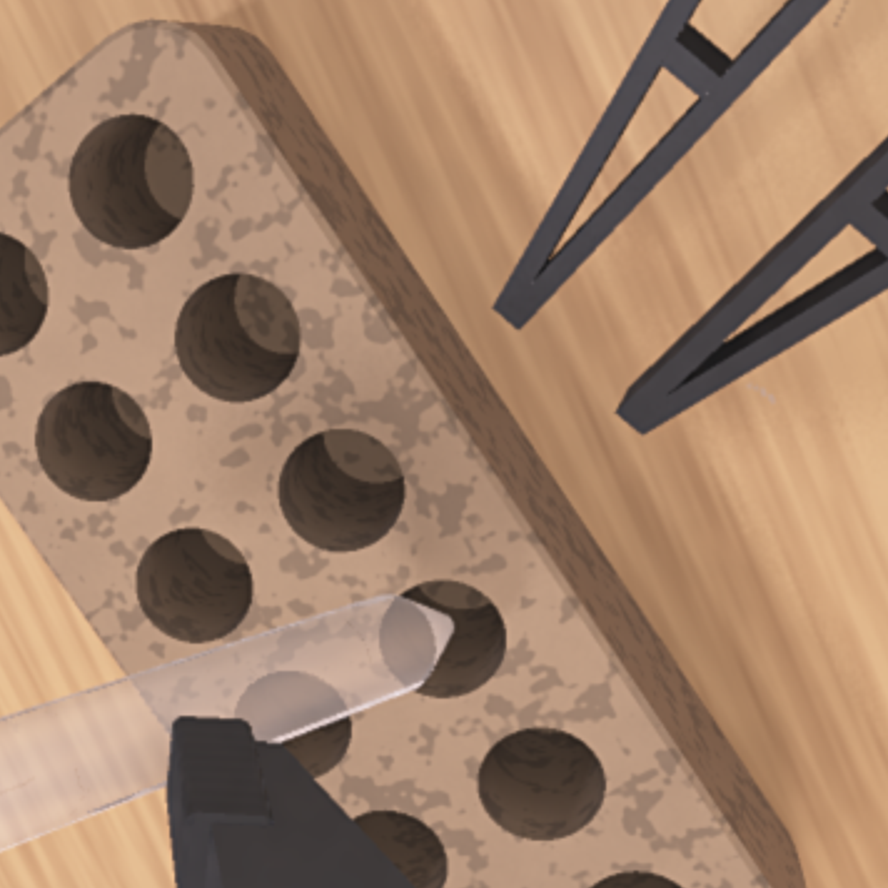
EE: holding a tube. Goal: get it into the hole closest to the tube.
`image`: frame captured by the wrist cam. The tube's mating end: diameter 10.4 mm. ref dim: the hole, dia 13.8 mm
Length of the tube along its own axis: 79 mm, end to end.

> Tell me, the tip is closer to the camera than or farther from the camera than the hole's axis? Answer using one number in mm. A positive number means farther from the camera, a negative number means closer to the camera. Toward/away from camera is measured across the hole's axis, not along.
-4.1

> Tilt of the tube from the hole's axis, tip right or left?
right

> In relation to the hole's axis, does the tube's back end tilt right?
no

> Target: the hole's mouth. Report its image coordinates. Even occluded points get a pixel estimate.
(442, 639)

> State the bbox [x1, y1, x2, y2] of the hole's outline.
[379, 580, 506, 697]

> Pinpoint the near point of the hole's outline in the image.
(457, 581)

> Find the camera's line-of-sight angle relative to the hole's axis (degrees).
18°

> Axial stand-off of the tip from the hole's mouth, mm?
7.8 mm

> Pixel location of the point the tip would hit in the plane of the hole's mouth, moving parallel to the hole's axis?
(448, 604)
